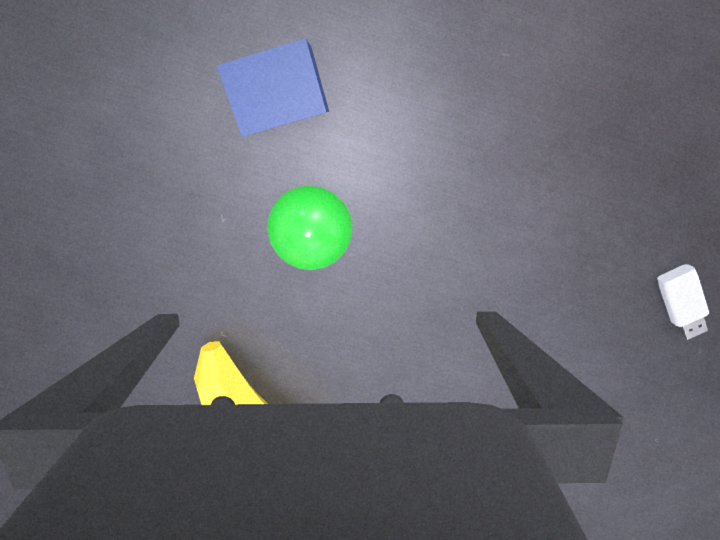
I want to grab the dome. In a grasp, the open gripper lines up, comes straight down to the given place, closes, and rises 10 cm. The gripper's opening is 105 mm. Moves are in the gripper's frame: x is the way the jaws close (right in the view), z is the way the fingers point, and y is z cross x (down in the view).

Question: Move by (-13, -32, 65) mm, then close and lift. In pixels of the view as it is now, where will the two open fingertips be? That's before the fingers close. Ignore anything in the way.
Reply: (193, 191) and (417, 190)

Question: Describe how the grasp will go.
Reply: The fingers miss it, and close on air.

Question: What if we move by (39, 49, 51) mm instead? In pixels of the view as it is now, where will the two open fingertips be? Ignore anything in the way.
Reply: (310, 357) and (516, 355)

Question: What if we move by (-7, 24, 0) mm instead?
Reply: (169, 376) and (450, 373)

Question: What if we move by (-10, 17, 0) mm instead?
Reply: (158, 360) and (444, 358)

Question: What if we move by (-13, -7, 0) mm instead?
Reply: (137, 301) and (440, 299)
